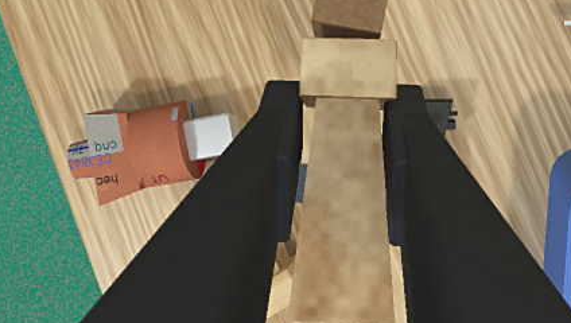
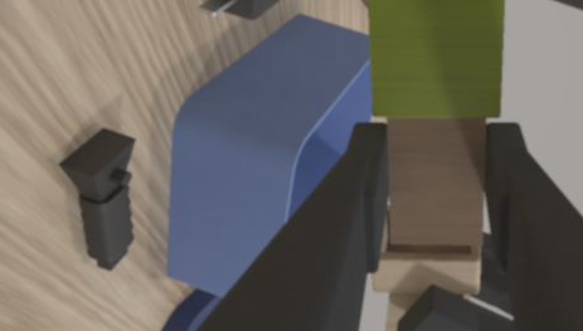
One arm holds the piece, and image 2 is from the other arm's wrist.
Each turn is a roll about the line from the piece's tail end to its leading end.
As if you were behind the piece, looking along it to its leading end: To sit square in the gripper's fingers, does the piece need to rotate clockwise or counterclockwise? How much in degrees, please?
0.4 degrees clockwise
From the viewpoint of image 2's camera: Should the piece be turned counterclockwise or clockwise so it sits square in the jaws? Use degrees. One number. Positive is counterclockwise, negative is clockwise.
0.4
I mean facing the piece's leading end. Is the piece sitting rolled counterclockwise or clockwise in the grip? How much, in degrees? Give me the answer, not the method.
0.4 degrees clockwise
